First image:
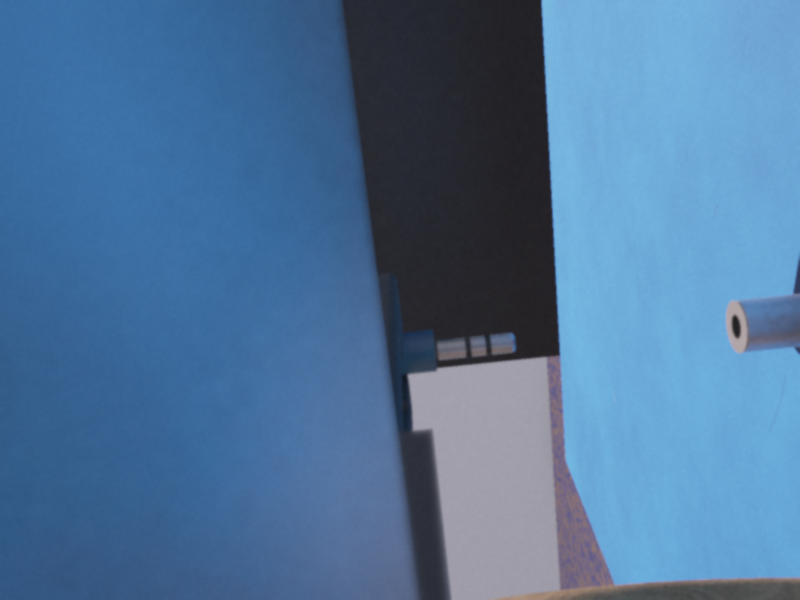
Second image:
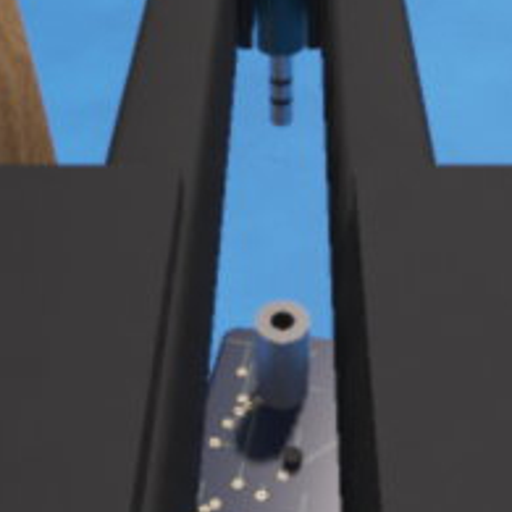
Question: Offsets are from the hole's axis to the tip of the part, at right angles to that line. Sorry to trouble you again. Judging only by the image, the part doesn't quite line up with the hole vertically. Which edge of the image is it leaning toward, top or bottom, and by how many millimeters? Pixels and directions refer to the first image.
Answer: Top, 1 mm
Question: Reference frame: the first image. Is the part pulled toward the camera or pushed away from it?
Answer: pushed
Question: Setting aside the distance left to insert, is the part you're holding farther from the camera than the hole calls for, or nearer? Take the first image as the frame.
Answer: Farther
